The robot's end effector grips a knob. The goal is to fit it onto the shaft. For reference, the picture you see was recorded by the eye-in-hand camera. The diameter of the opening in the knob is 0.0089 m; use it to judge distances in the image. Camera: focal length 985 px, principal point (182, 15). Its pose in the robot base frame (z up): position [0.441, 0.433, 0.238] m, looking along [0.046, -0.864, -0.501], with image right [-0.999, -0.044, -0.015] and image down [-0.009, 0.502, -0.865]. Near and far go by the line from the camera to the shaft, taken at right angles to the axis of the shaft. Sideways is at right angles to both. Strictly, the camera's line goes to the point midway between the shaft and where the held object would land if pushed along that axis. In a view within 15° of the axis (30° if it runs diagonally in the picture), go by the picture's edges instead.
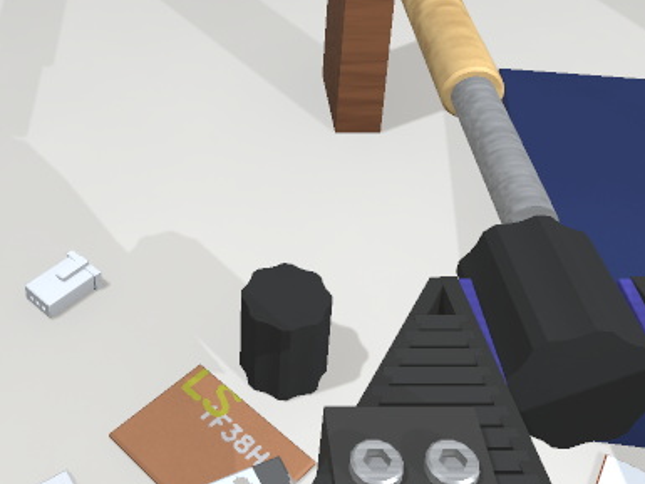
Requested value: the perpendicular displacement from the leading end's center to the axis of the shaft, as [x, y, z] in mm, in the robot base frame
[-4.0, -0.2, -0.1]

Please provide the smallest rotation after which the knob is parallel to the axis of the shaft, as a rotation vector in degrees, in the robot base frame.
[-4, 0, 0]

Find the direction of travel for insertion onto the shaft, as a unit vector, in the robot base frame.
[0.04, -1.00, 0.00]

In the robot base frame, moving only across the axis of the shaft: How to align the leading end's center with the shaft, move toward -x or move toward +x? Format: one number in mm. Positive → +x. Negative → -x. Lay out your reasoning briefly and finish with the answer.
Move to the right ≈ 3.6 mm, along [-0.90, -0.04, 0.43]
Move away from the viewer ≈ 1.8 mm, along [-0.43, -0.02, -0.90]
x: 3.6 × -0.9 + 1.8 × -0.43 = -4.0 mm
Final answer: -4.0

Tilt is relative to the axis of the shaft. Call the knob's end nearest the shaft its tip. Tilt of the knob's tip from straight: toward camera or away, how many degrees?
Away, 3°

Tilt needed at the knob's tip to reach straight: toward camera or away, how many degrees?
Toward, 3°

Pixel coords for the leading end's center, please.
(525, 269)

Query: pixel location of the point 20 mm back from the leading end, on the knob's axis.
(571, 370)

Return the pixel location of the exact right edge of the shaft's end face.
(558, 217)

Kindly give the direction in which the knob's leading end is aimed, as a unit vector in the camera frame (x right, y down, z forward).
[0.00, -0.44, 0.90]

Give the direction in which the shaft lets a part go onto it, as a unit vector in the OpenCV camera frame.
[0.00, -0.50, 0.87]

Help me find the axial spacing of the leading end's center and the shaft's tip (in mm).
9.7 mm

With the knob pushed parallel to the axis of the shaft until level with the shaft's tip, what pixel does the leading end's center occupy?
(506, 226)

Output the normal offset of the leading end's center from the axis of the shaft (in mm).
4.0 mm
